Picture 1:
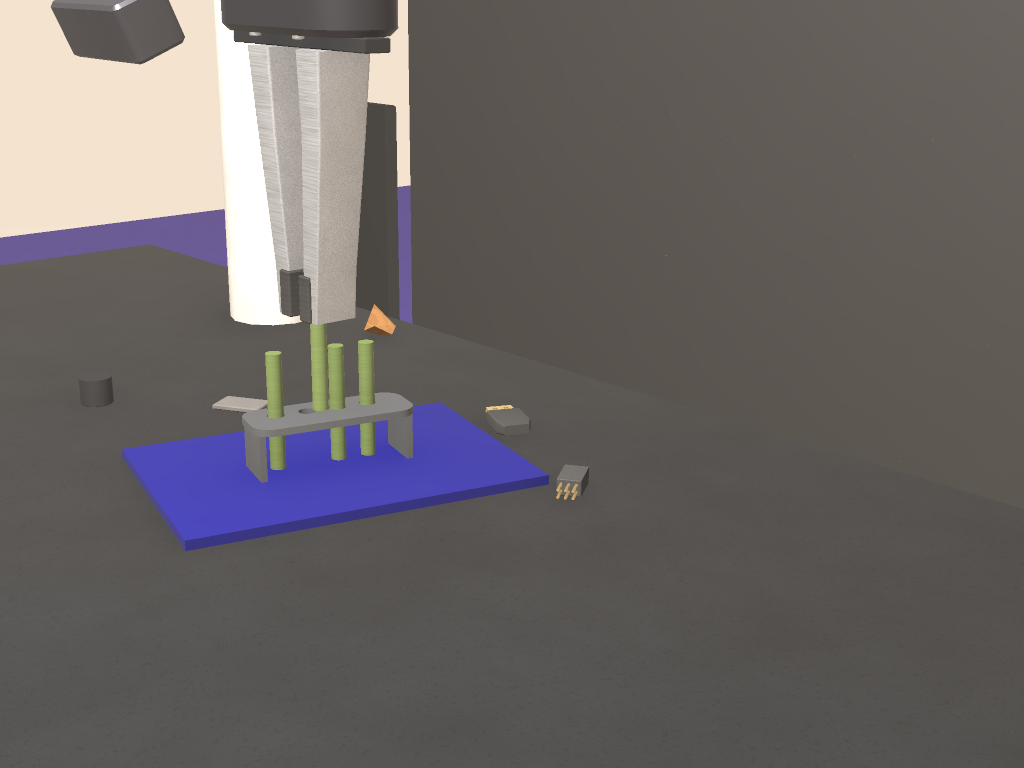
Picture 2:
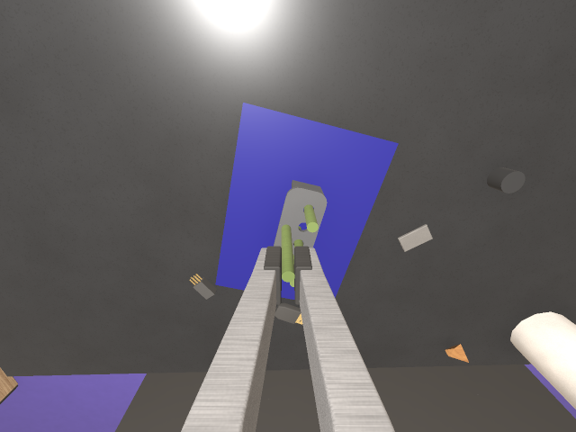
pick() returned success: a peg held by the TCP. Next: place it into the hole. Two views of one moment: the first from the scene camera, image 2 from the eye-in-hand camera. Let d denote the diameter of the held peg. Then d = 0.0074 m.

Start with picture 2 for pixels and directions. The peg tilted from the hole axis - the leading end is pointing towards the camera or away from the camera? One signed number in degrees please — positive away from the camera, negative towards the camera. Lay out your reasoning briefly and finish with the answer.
If it were straight, the peg would be seen about 26° from end-on
It's seen about 28° from end-on
Its rear end leans 28 - 26 = 2° away from the camera, so its leading end points towards the camera
Answer: -2

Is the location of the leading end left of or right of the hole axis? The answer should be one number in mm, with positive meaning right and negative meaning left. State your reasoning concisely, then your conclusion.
Leading end at (286, 228), hole at (303, 227)
Gap along the axis ≈ 4.8 mm
Pushed straight in, it lands at (286, 226)
Its miss has a component of 17.2 px left
Scale that way ≈ 1.28 px/mm
Offset = 17.2 / 1.28 = 13.4 mm
Answer: -13.4

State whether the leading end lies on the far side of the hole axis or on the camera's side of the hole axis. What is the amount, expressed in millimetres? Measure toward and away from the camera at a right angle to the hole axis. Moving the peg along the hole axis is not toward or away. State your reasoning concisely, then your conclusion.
Picture 2: leading end at (286, 228), hole at (303, 227)
Picture 1: leading end at (320, 408), hole at (307, 411)
Let g be the gap along the axis, d the offset away from picture 2's camera, and s the offset to the right in picture 2
s ≈ -13.4 mm
In picture 2 it looks -0.6 mm out along the axis: 0.44 g + 0.89 d + 0.07 s = -0.6
In picture 1 it looks 0.8 mm out along the axis: 0.95 g + 0.18 d + 0.25 s = 0.8
Solving: g = 4.7 mm, d = -2.0 mm
Answer: Camera's side, 2.0 mm

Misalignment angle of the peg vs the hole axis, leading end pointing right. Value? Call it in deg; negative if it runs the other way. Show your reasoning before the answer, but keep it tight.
Leading end at (286, 228)
50 mm back along its center line: (288, 269)
If it were straight, that would be at (285, 268)
The difference has a component of 2.3 px right
At about 1.76 px/mm, that's 2.3 / 1.76 = 1.3 mm
Its rear end leans asin(1.3 / 50) = 1° that way, so its leading end points left
Answer: -1
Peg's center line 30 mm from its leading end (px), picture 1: (318, 345)
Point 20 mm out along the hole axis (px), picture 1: (305, 370)
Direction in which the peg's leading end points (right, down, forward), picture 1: [-0.01, 0.97, 0.26]
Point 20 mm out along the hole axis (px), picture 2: (305, 239)
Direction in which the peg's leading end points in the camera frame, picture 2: [-0.03, -0.41, 0.91]
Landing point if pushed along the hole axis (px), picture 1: (321, 418)

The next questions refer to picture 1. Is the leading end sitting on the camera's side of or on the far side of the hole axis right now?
Camera's side

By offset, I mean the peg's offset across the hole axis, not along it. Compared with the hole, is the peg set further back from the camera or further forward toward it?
Further forward
